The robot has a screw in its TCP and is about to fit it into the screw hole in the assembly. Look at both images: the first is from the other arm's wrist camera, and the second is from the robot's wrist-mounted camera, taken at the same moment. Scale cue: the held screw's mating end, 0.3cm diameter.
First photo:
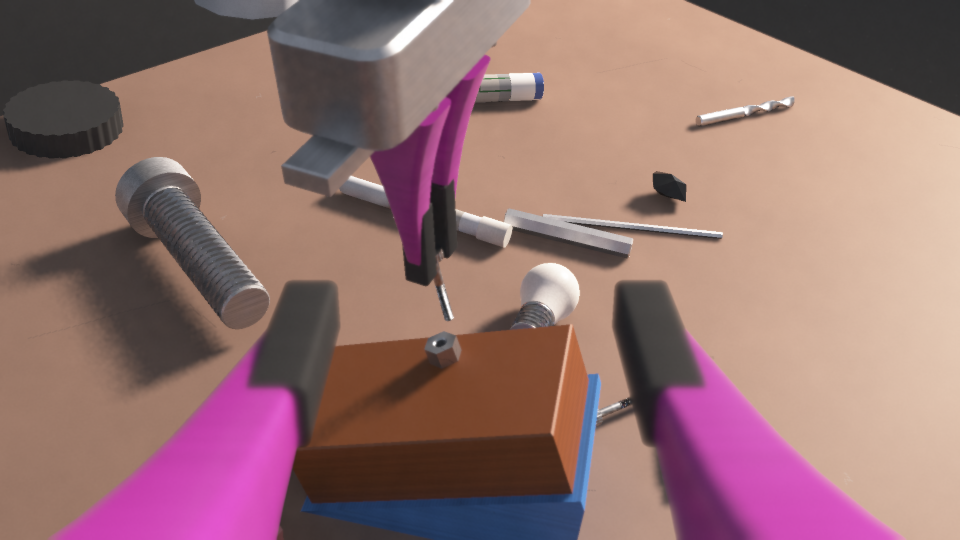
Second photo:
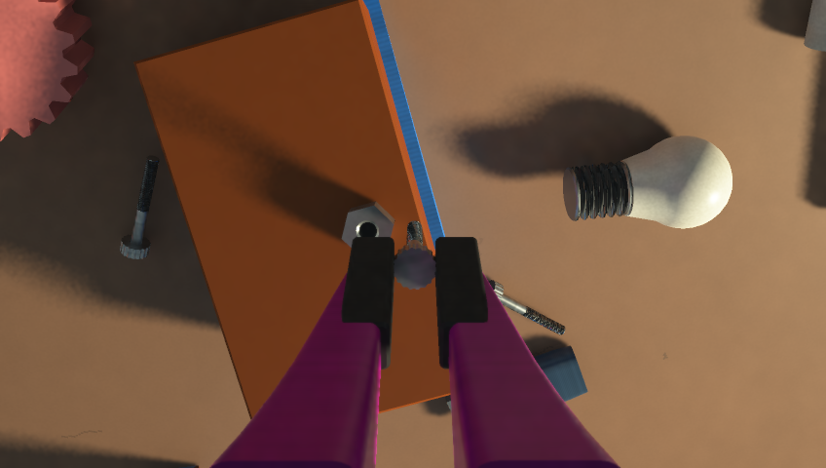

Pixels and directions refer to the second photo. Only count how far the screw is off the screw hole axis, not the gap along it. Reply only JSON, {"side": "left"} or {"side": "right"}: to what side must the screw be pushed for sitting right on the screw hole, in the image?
{"side": "left"}
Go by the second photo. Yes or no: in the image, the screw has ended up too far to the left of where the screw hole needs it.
No
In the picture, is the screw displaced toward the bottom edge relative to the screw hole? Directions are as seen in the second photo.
No
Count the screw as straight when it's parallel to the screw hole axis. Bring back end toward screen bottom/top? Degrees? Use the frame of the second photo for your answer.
Toward screen top, 5°
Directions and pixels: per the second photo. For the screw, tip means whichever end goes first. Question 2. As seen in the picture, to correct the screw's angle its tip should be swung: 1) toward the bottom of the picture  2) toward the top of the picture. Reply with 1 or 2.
1
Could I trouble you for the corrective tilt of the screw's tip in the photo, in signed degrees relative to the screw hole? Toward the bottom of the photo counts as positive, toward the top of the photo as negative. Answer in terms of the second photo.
+5°
